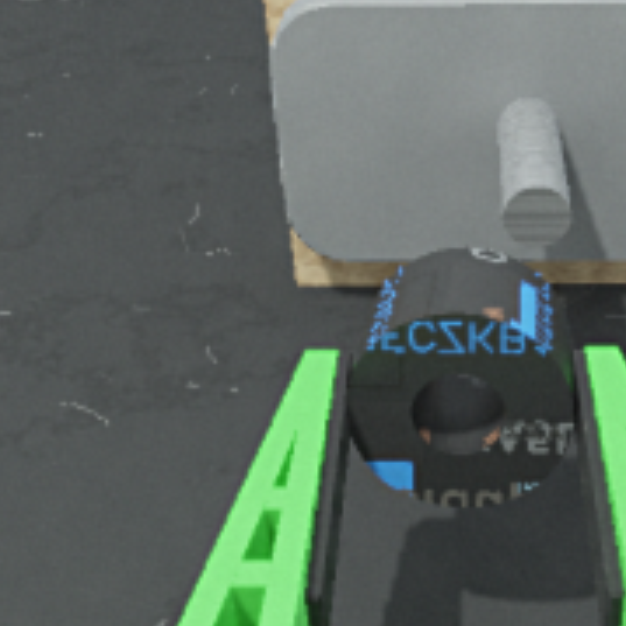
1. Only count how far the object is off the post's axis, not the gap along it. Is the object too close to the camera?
No.

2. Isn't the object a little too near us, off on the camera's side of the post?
No

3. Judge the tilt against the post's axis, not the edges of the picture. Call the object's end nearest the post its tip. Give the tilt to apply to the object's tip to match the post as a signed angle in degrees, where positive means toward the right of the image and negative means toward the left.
-3°

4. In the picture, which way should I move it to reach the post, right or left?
right

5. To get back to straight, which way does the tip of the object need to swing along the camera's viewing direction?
Toward the camera

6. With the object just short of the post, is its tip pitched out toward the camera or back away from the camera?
Back away from the camera

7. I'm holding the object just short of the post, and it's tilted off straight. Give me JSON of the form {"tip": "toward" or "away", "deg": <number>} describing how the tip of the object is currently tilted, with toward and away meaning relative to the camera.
{"tip": "away", "deg": 7}
